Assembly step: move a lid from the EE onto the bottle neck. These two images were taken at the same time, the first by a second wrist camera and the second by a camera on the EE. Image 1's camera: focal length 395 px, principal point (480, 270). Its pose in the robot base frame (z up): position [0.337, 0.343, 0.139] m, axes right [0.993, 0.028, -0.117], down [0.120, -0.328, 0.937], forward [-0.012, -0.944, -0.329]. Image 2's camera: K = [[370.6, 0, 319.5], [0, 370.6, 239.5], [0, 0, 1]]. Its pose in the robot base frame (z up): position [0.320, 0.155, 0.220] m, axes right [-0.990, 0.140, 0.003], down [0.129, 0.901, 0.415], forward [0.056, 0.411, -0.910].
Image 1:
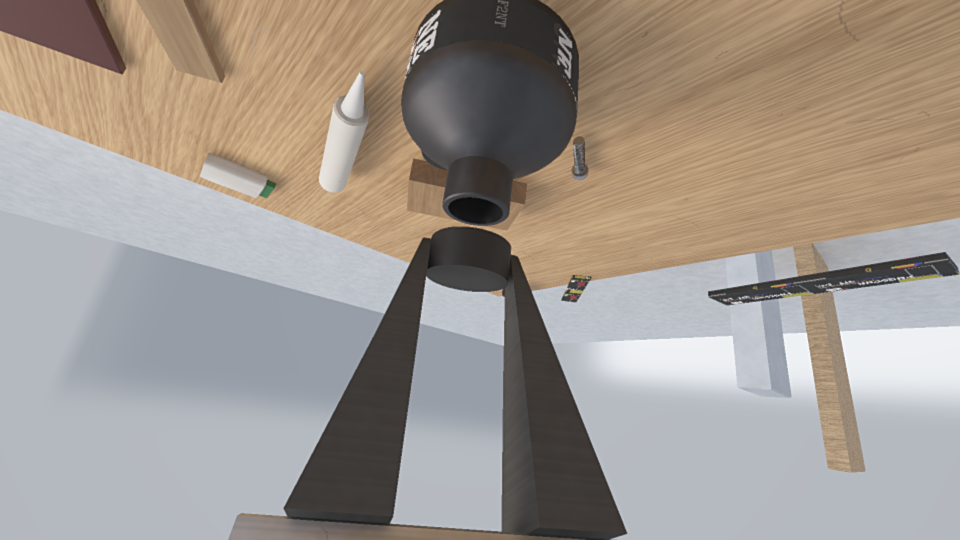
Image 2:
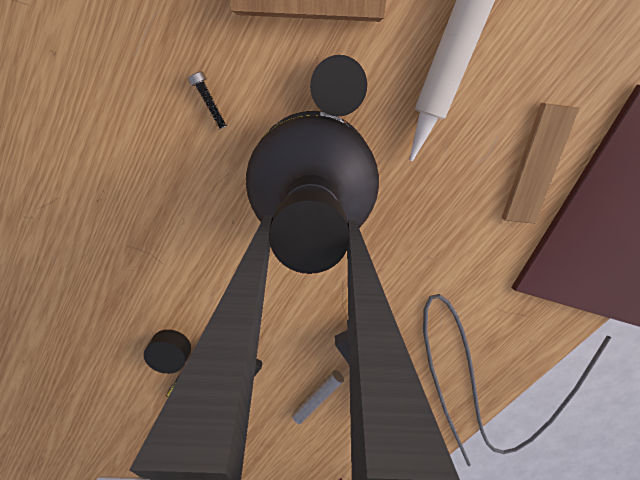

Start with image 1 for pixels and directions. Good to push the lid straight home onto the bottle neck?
Yes. It's lined up and straight, so slide it straight on.
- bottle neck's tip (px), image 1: (475, 211)
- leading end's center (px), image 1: (471, 243)
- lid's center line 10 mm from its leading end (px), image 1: (467, 269)
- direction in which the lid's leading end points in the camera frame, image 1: [0.12, -0.94, 0.33]
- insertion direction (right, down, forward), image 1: [0.12, -0.94, 0.33]
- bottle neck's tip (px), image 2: (311, 212)
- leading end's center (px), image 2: (310, 224)
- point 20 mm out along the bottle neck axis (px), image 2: (310, 231)
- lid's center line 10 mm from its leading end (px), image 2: (309, 234)
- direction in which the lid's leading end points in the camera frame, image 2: [0.00, -0.41, 0.91]
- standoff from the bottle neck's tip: 13 mm
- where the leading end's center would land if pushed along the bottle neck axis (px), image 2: (310, 212)
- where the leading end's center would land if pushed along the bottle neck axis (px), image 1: (475, 211)

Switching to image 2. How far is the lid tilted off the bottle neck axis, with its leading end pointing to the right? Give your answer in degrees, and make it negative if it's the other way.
0

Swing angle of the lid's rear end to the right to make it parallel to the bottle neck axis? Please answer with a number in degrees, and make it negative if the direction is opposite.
0

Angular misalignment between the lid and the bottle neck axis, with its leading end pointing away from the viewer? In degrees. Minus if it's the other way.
0
